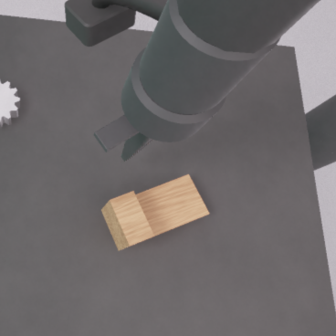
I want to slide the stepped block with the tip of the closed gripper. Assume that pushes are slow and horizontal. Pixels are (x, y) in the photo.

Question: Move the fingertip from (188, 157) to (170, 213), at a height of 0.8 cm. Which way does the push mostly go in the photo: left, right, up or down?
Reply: down

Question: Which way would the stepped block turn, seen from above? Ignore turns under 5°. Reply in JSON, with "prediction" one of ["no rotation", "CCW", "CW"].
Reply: {"prediction": "CW"}
